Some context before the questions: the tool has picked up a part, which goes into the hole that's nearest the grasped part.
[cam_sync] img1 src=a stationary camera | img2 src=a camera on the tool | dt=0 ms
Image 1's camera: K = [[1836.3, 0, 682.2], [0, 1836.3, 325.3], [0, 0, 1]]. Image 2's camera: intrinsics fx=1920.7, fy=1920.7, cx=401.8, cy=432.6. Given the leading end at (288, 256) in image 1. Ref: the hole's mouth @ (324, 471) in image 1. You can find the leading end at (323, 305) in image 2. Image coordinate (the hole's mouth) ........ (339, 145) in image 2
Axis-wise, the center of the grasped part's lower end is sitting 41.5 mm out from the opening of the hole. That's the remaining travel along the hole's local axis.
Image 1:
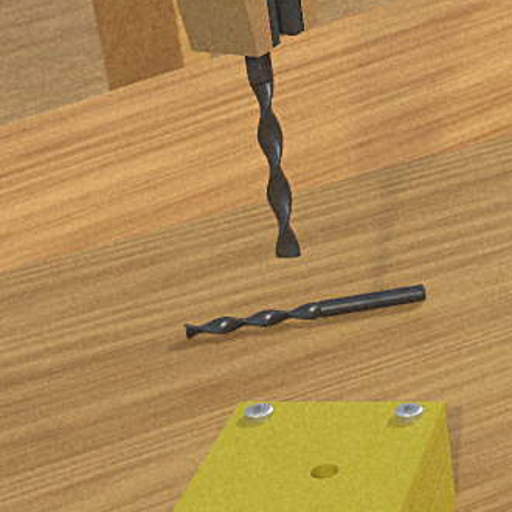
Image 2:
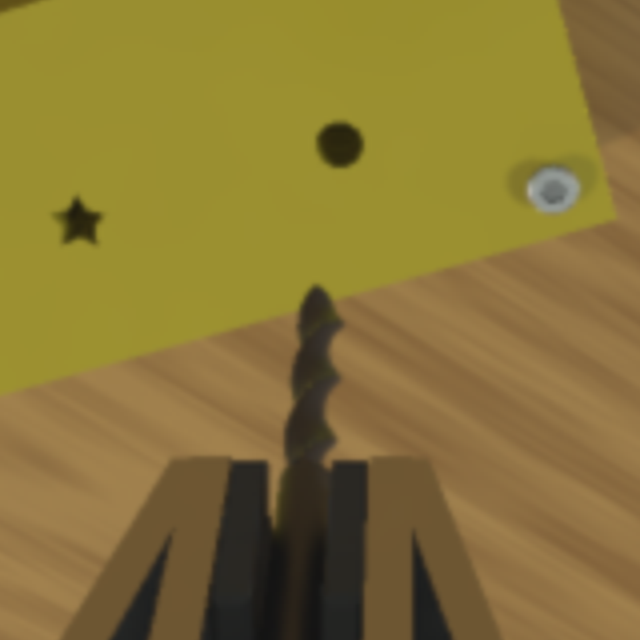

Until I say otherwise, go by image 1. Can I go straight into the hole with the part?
Yes. It's lined up and straight, so push it straight in.
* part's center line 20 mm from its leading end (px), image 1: (271, 143)
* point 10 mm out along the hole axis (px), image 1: (316, 421)
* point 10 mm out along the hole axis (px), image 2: (336, 178)
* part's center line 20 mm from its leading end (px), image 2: (313, 414)
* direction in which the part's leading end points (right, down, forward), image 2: [0.00, -0.46, 0.89]
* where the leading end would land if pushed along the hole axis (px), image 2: (338, 141)
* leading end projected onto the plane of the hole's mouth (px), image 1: (322, 471)
